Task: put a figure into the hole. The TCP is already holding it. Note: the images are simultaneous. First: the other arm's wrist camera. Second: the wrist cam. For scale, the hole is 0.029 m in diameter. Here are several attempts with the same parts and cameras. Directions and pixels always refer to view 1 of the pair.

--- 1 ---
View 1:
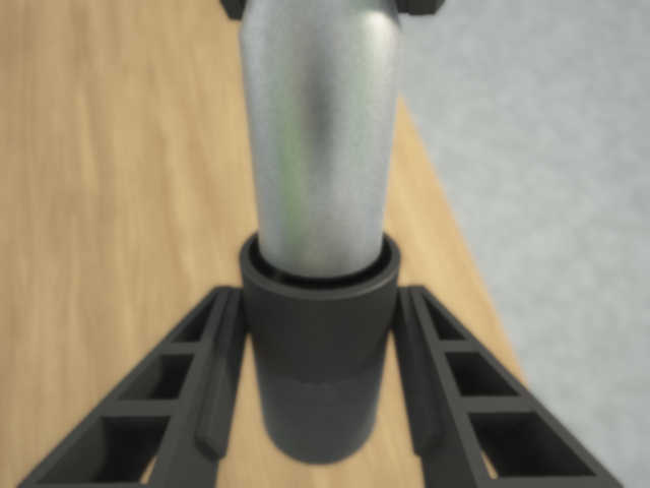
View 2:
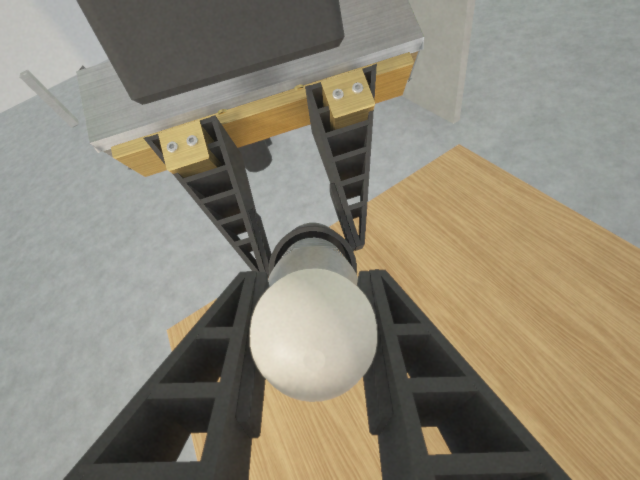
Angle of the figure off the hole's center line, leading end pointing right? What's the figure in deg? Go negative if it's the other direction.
0

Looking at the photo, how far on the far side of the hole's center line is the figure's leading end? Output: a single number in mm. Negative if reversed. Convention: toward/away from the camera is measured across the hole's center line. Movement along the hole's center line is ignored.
0.0

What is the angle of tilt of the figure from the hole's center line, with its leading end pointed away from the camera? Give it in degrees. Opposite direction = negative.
0
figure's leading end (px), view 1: (320, 244)
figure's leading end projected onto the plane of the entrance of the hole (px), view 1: (320, 246)
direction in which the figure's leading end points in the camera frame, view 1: [-0.01, 0.87, 0.49]

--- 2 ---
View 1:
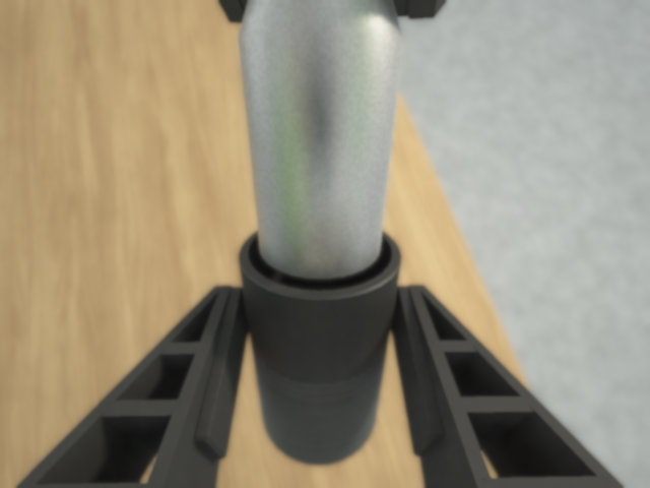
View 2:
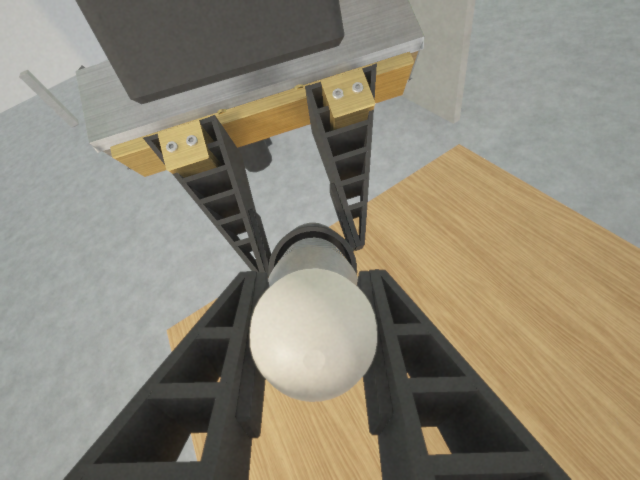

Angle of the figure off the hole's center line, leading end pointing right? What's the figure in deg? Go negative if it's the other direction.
0

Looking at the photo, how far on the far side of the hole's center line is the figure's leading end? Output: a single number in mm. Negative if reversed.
0.0

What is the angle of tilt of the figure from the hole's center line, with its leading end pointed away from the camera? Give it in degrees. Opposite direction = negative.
0
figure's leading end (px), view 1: (320, 245)
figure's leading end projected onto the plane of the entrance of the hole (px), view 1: (320, 246)
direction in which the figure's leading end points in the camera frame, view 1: [-0.01, 0.87, 0.49]
